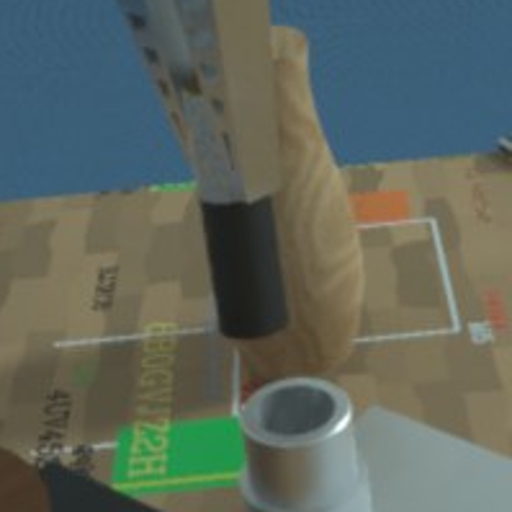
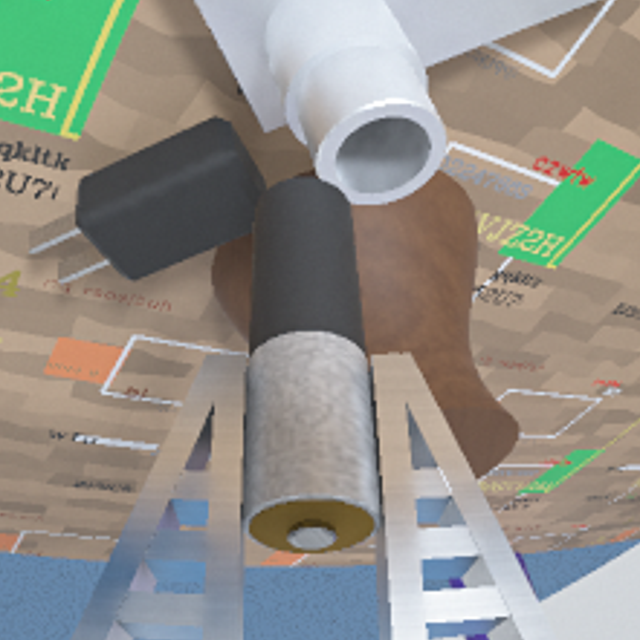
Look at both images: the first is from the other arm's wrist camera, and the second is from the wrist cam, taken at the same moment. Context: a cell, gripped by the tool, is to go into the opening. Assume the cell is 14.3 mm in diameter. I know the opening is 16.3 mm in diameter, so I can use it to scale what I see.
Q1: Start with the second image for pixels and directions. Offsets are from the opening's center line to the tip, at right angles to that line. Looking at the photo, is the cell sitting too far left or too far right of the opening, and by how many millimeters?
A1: Too far left, 14.6 mm
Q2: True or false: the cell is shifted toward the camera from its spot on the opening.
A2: True
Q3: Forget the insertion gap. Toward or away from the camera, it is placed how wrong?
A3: Too much toward the camera
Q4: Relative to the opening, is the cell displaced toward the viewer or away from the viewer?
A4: Toward the viewer
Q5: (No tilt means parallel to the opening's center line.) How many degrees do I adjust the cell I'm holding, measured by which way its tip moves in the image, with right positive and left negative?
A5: -9°
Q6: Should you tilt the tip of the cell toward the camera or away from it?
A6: toward
